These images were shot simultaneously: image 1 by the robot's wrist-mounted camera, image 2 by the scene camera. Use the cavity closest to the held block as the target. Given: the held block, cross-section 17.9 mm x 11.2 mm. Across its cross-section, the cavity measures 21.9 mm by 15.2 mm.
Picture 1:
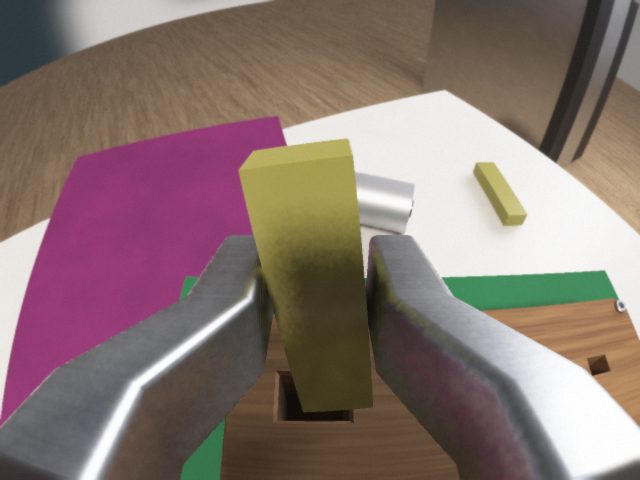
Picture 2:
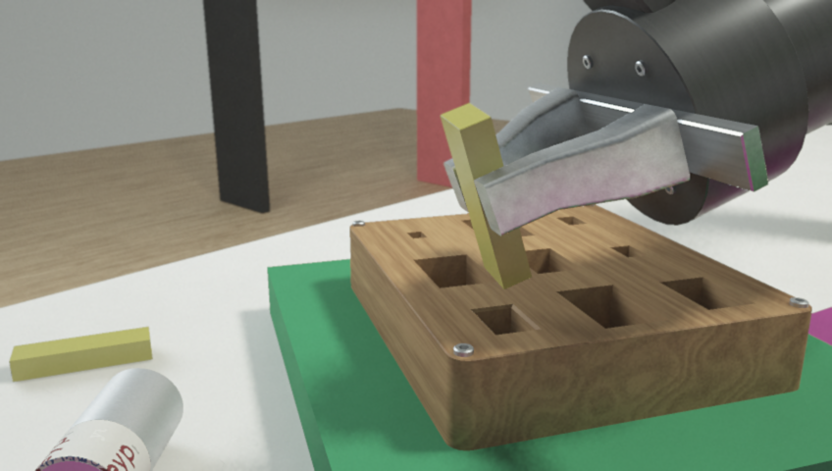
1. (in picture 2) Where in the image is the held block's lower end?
(507, 272)
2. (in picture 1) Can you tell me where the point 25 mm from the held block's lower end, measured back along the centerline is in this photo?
(326, 326)
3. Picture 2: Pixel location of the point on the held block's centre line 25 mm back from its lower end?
(492, 215)
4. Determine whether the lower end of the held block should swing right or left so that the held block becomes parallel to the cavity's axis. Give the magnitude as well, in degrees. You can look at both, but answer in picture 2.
14° left
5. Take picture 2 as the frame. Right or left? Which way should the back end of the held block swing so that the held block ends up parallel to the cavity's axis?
right
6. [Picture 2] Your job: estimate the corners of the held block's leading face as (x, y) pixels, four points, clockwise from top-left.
(484, 268), (511, 256), (532, 277), (504, 290)
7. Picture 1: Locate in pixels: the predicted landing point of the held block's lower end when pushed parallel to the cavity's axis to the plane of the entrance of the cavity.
(335, 408)
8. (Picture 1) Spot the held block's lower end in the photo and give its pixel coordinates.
(337, 393)
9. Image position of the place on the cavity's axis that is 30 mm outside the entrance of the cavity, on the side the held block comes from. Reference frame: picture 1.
(311, 360)
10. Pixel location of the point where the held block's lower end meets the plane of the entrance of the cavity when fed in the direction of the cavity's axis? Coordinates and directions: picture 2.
(506, 310)
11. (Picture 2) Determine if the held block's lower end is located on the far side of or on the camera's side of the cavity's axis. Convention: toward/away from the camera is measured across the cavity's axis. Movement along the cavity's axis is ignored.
far side
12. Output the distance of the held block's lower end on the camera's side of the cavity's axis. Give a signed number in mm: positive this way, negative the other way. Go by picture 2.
-7.6
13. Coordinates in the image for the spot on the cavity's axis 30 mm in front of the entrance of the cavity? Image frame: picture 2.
(507, 240)
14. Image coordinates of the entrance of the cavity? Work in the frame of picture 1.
(313, 397)
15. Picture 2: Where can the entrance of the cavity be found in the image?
(504, 318)
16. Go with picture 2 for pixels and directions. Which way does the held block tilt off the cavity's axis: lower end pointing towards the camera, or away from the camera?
away
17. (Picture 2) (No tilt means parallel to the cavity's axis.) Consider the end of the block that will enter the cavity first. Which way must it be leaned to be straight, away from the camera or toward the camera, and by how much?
Toward the camera, 15°
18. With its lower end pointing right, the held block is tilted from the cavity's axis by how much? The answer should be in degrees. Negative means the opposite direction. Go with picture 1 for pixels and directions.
+9
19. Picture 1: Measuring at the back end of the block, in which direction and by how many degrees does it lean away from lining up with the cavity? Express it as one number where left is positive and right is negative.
+9°
